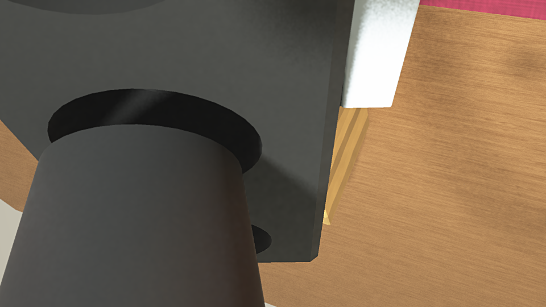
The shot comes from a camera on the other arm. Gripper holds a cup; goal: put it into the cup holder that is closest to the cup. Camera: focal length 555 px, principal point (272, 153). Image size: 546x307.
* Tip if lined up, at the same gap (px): (155, 171)
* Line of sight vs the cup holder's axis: 63°
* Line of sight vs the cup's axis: 64°
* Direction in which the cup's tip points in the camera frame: [-0.06, -0.88, 0.47]
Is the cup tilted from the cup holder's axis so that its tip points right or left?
Left
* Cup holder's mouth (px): (158, 146)
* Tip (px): (143, 174)
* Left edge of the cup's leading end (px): (39, 169)
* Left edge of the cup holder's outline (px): (48, 135)
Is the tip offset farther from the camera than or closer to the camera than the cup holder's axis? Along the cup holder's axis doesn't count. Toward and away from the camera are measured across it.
Farther
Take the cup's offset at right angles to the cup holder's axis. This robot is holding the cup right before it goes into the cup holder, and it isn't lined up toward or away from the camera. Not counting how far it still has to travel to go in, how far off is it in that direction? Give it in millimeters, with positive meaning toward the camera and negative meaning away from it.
-1.9 mm
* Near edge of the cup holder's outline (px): (165, 90)
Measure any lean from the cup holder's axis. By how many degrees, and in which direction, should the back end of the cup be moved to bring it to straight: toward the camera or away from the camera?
2°, away from the camera
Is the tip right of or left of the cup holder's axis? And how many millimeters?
Left, 1.9 mm
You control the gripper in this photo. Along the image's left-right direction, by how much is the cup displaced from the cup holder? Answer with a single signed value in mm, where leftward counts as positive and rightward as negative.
+1.9 mm
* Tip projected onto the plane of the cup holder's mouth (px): (146, 150)
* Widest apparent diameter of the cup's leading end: 203 px
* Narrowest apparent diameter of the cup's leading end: 87 px
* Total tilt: 3°
